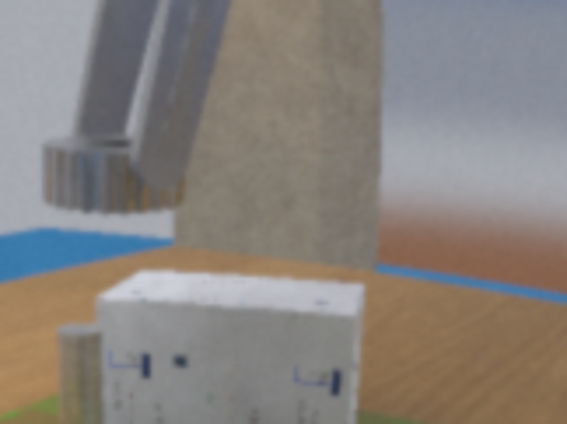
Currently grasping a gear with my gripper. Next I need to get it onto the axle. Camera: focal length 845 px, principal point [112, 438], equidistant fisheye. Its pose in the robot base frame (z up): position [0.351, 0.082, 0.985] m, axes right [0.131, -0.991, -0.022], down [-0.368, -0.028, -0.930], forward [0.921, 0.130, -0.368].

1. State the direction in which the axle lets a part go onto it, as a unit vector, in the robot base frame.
[0.00, 0.00, -1.00]
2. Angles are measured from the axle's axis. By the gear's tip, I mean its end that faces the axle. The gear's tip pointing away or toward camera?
away
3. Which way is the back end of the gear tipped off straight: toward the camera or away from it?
The back end is tipped toward the camera.
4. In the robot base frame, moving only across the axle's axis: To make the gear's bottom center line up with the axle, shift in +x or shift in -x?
+x
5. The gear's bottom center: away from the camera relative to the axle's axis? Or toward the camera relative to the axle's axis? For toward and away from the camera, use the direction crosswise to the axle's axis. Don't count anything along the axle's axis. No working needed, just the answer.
Toward
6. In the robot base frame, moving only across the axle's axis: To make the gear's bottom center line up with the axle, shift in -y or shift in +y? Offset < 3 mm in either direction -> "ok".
+y
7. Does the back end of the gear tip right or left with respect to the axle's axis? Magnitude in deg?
Right, 2 deg
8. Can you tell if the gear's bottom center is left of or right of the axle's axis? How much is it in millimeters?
Right, 8 mm
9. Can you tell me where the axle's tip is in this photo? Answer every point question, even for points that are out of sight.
[79, 328]
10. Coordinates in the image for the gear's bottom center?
[114, 199]
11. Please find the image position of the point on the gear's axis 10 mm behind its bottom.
[114, 151]
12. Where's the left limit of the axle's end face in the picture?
[56, 329]
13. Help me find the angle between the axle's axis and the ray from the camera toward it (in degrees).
76 deg
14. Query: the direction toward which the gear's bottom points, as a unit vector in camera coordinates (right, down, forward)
[-0.01, 0.88, 0.47]
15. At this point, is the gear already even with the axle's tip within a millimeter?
No
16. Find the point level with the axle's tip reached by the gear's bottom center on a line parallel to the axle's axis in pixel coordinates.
[117, 345]
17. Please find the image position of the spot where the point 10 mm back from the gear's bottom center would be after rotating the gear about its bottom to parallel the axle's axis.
[113, 151]
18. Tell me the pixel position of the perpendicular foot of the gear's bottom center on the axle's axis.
[74, 194]
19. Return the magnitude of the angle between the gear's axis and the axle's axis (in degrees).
7 deg
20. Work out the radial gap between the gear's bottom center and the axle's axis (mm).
17 mm
